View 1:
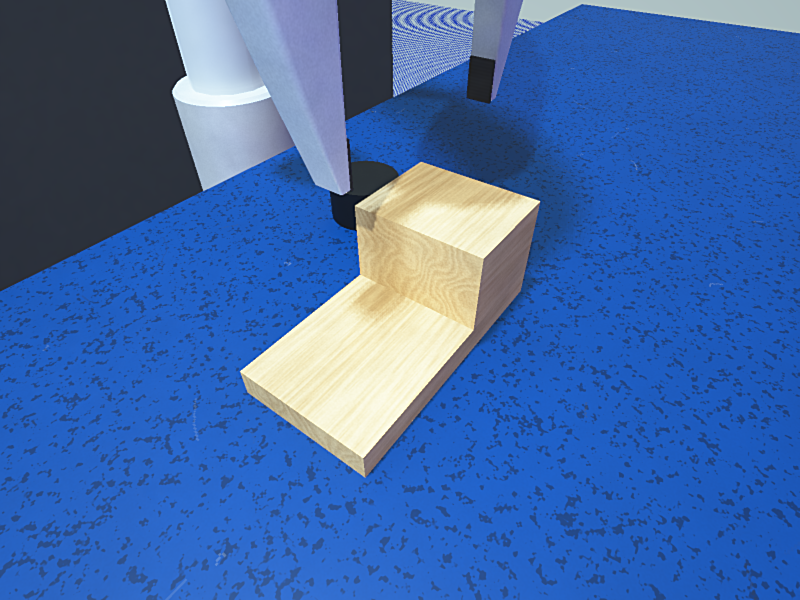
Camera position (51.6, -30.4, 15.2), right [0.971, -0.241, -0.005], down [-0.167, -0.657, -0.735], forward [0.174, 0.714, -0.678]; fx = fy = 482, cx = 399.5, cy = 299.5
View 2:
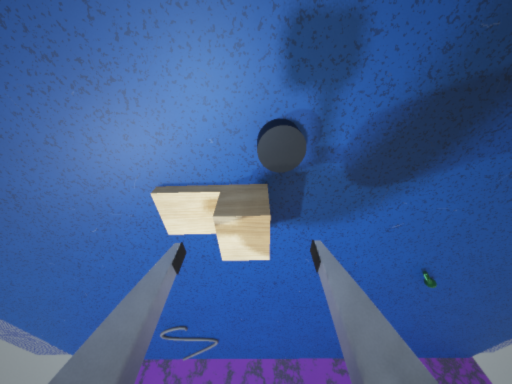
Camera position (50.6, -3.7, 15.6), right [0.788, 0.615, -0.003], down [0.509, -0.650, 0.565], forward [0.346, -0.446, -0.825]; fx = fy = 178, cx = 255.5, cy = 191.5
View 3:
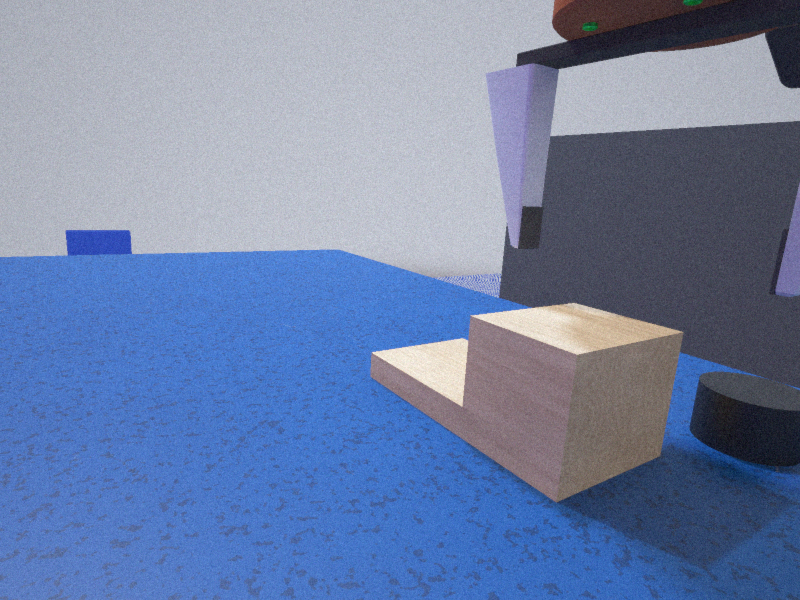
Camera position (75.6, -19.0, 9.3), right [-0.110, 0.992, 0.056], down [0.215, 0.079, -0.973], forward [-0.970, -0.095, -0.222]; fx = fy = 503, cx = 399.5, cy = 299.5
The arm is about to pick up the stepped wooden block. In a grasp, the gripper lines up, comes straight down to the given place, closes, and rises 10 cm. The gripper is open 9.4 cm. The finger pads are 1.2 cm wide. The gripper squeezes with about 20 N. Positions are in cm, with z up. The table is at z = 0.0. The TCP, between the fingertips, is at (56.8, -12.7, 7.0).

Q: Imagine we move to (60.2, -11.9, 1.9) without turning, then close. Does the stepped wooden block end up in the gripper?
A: No
